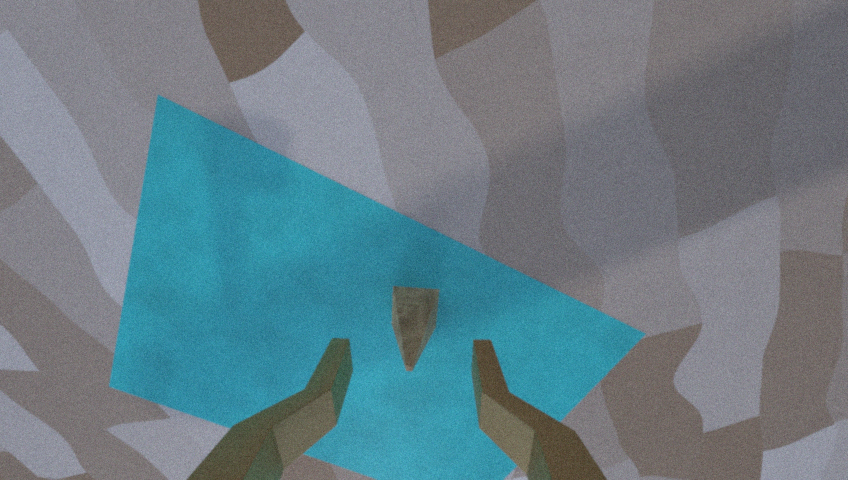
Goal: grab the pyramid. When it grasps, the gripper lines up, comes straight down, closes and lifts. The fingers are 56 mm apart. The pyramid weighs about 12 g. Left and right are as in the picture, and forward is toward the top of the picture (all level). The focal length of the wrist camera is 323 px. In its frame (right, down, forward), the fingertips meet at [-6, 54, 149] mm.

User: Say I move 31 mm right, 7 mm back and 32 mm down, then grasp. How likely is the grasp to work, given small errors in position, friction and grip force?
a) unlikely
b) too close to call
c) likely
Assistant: a

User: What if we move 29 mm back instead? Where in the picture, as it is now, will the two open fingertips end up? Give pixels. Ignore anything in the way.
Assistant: [356, 400] and [468, 402]

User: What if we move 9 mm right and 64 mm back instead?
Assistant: [378, 449] and [482, 451]

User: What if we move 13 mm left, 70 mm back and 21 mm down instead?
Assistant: [348, 420] and [440, 422]

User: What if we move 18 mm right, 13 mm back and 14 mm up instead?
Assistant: [386, 401] and [515, 403]

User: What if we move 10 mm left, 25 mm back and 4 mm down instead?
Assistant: [338, 387] and [449, 389]

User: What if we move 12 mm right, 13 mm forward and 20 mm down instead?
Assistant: [382, 307] and [493, 307]

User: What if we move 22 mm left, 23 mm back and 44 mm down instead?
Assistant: [335, 333] and [425, 334]

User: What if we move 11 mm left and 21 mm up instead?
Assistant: [313, 390] and [451, 392]
